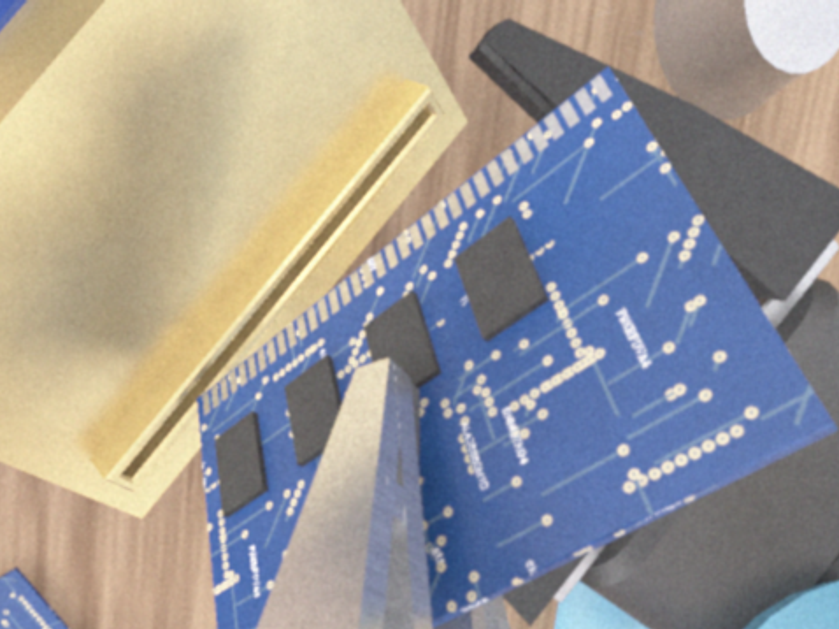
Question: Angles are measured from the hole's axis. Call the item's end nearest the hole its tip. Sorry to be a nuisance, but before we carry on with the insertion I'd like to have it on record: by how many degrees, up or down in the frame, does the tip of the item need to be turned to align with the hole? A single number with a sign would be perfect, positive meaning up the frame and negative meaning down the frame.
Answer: -31°

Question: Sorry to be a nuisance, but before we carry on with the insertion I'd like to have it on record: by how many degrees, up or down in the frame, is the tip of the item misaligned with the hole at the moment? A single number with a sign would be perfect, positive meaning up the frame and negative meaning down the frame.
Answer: +31°

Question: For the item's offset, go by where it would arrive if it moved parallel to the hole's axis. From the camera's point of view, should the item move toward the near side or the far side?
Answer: Toward the far side.

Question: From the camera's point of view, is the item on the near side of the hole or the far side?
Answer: The near side.

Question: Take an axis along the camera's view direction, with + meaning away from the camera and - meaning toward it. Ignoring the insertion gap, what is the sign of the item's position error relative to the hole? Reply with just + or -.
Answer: -

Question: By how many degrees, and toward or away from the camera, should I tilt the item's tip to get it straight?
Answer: 4 degrees, toward the camera.

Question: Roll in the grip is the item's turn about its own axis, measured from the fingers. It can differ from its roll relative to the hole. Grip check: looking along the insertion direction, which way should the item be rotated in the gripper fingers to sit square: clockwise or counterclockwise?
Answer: Clockwise

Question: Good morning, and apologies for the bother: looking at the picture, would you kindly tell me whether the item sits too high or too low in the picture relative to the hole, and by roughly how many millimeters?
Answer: Too high, by 10.3 mm

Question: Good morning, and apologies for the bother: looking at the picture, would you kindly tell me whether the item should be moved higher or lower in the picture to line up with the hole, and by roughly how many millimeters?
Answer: Lower, by 10.3 mm

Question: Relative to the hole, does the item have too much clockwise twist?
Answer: No.
